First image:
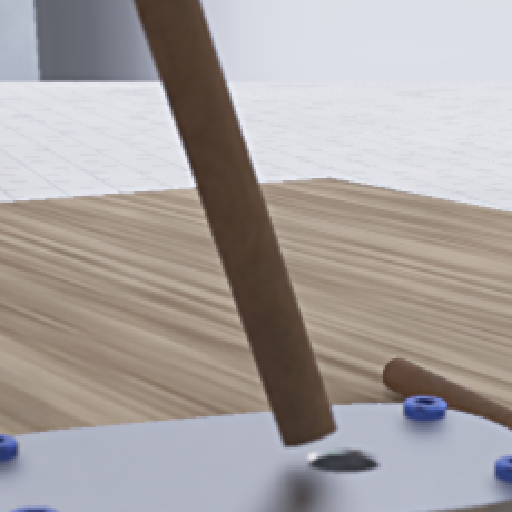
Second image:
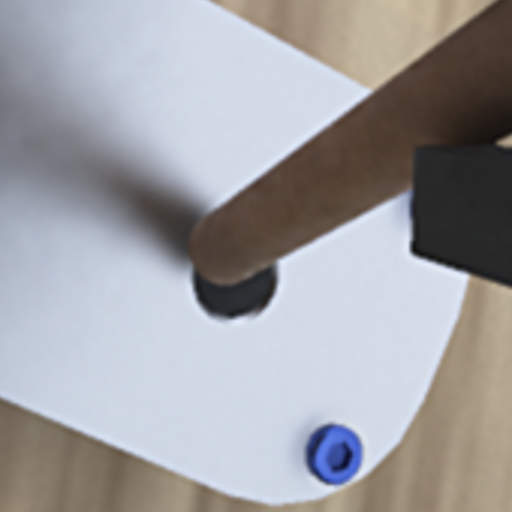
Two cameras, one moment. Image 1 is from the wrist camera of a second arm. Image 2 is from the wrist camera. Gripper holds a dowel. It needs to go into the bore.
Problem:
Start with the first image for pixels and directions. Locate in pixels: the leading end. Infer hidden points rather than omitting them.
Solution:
[310, 437]

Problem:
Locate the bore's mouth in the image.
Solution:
[344, 460]

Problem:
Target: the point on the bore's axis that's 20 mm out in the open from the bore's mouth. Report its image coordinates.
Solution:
[349, 221]

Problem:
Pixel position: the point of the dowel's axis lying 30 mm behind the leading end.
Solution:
[192, 76]

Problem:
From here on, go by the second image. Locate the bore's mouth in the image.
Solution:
[235, 276]

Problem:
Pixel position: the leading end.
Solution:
[223, 248]

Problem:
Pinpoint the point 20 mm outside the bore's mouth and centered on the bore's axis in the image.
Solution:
[379, 323]

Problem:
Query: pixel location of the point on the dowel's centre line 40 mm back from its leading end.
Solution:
[435, 113]

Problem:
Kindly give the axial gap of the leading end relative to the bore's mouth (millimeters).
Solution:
2 mm

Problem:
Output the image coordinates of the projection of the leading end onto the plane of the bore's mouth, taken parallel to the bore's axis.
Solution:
[211, 244]

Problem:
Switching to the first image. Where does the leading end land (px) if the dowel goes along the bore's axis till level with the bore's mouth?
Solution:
[310, 459]

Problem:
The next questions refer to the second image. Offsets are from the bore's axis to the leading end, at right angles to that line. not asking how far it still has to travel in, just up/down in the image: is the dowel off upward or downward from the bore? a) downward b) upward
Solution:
b

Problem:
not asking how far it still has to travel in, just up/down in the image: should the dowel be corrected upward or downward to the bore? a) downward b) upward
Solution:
a

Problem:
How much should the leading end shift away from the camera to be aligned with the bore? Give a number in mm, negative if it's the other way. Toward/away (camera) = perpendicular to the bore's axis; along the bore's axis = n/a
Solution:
+2

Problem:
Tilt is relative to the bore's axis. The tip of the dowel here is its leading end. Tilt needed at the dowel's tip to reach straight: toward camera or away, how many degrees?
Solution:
Toward, 15°

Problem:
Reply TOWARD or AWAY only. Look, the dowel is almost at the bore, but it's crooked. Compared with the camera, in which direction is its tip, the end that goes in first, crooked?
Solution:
AWAY
